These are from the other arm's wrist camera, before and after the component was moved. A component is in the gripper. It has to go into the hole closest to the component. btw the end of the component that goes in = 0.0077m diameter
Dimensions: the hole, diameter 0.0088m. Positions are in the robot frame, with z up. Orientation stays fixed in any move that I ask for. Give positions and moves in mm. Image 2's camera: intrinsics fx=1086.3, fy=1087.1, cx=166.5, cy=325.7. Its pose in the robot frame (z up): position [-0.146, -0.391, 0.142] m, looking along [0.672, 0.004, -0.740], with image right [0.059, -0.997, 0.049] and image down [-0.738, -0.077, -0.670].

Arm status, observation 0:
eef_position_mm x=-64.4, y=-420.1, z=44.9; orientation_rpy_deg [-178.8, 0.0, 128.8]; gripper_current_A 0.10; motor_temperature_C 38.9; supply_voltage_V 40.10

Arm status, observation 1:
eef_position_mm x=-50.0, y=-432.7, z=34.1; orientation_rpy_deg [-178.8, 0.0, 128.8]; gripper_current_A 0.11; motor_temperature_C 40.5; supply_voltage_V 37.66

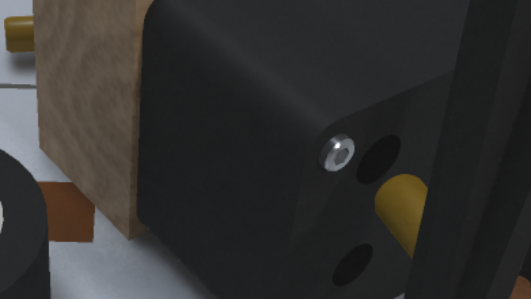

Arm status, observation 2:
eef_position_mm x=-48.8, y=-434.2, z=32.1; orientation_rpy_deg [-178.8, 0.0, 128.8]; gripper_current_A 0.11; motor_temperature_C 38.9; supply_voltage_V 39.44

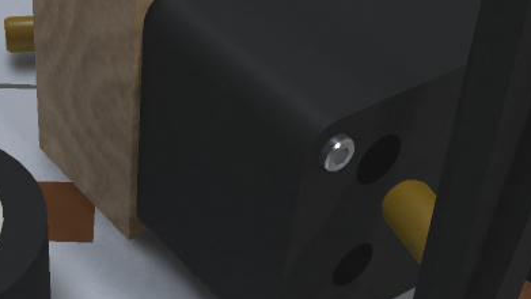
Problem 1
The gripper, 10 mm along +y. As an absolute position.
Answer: x=-48.8, y=-424.2, z=32.1
